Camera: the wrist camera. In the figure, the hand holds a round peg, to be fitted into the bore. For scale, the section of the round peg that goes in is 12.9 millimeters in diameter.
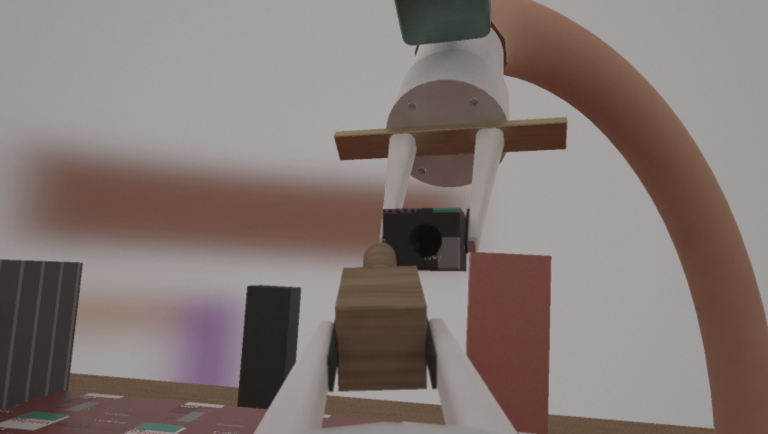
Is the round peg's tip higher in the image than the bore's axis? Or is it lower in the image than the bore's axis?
lower
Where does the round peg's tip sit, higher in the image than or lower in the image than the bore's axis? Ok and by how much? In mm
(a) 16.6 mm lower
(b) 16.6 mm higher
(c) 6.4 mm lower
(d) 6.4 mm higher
c
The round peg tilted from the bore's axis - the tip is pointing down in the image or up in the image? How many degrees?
18.7° up
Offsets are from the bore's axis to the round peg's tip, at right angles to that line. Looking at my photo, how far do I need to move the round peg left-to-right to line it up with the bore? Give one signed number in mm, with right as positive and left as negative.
+18.2 mm
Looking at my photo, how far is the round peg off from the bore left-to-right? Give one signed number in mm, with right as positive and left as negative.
-18.2 mm
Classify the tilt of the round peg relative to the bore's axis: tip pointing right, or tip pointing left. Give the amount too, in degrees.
14.7° left
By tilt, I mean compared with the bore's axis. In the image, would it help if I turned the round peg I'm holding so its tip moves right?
Yes
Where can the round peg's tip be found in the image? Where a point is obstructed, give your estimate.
(379, 256)
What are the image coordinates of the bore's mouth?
(425, 240)
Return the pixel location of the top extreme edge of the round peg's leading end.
(379, 245)
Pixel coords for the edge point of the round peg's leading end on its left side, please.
(367, 257)
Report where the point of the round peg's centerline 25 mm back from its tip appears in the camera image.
(380, 276)
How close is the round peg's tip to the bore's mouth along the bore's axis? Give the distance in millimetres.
Hard to tell when looking along the axis: probably 0 to 18 mm. A side view would help.
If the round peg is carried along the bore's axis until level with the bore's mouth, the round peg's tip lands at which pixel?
(381, 257)
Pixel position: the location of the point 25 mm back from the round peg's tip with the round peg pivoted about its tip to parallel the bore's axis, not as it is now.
(361, 253)
